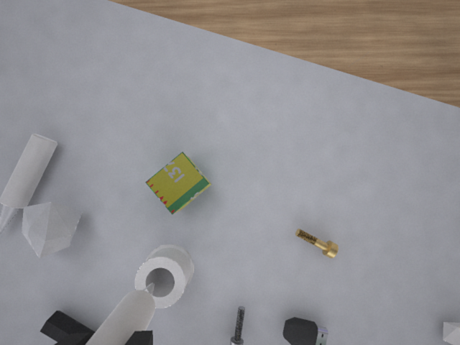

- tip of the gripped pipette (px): (152, 284)
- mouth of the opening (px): (160, 282)
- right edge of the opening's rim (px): (174, 282)
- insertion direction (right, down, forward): [-0.03, 0.06, 1.00]
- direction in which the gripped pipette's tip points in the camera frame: [-0.03, 0.02, 1.00]
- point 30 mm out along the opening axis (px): (144, 305)
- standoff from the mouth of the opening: 17.1 mm
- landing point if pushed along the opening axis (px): (160, 273)
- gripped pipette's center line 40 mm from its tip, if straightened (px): (123, 323)
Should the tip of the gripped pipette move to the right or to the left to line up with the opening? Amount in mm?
left, 0.1 mm
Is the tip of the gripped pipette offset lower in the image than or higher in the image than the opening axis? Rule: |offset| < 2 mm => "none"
higher
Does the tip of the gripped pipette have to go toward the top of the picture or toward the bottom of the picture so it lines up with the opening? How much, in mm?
down, 5.2 mm
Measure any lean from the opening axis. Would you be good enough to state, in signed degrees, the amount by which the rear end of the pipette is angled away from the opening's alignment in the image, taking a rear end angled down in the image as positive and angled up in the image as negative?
+3°
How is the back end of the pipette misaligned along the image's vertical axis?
Tilted down
